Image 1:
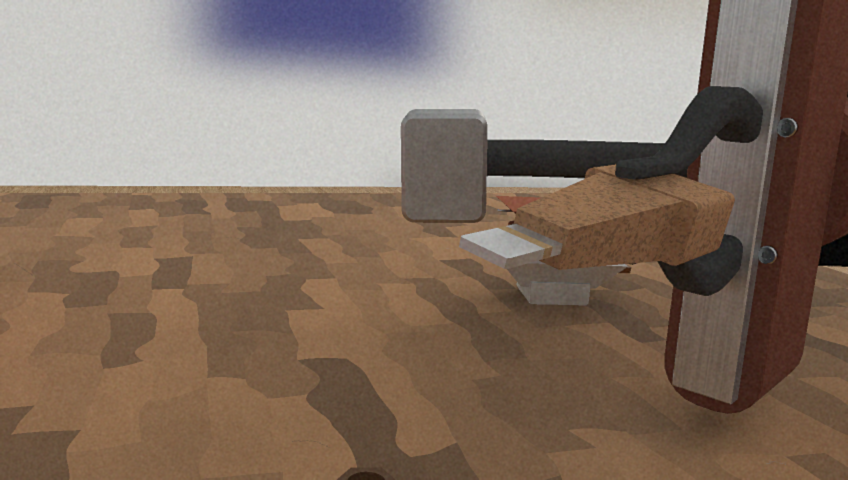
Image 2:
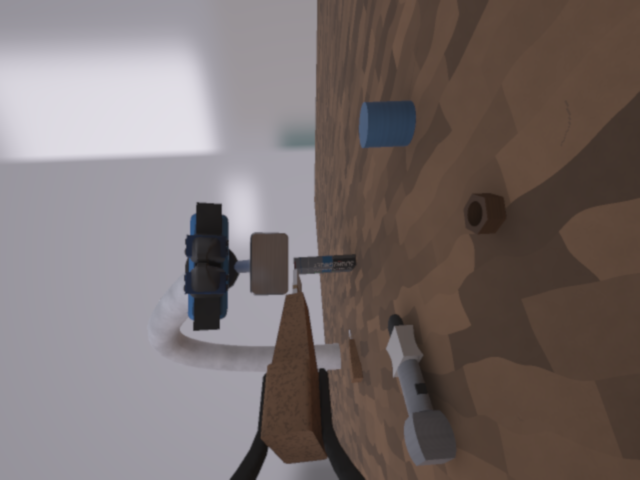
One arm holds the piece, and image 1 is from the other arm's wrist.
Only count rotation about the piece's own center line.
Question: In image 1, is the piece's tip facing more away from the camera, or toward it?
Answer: toward
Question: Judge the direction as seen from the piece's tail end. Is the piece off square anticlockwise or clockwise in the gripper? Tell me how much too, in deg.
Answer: anticlockwise, 10 degrees
